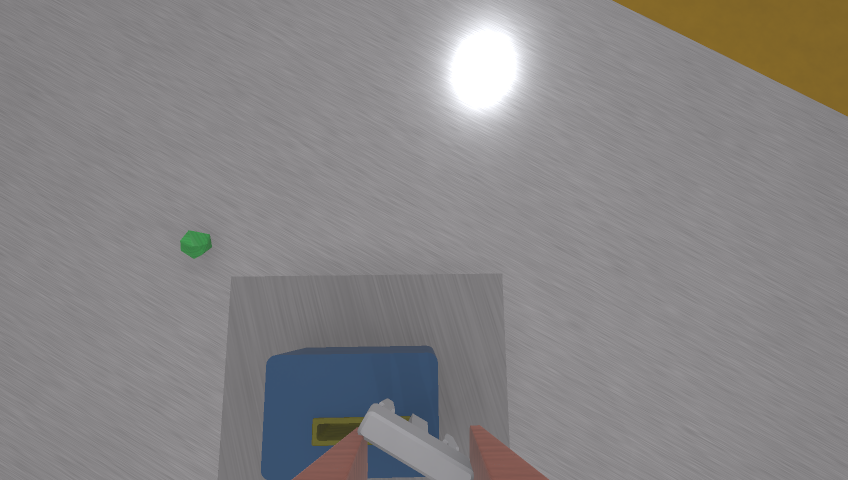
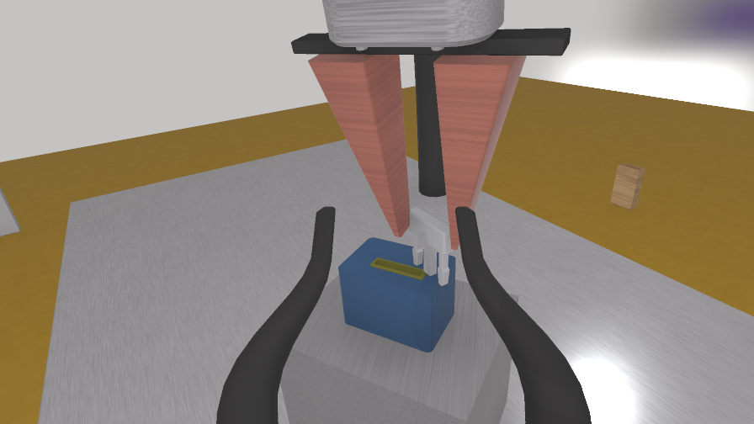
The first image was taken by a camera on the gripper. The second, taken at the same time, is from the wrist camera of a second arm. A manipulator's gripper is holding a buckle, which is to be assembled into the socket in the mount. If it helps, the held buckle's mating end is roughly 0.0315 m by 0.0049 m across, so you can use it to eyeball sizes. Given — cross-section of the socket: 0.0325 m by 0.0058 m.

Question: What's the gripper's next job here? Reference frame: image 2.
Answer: Turn the buckle 30.2° counterclockwise, as seen from its tail end. Shift the buckle 19.2 mm left and 6.6 mm farther from the camera. Then push it straight in.

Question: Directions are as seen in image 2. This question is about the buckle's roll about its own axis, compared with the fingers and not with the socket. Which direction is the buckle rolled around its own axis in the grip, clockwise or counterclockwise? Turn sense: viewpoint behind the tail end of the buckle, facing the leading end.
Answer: clockwise
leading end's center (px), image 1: x=416, y=423
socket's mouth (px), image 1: x=361, y=431
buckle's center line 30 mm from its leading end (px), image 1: x=415, y=447
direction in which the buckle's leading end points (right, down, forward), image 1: [-0.02, 0.18, 0.98]
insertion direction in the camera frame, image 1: [-0.02, 0.18, 0.98]
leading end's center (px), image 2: x=430, y=273
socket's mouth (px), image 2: x=398, y=267
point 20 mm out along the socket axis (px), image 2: x=397, y=239
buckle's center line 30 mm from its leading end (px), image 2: x=430, y=229
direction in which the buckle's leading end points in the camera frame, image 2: [0.06, 0.89, 0.45]
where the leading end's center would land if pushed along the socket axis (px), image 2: x=430, y=273
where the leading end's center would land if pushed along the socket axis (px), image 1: x=416, y=423
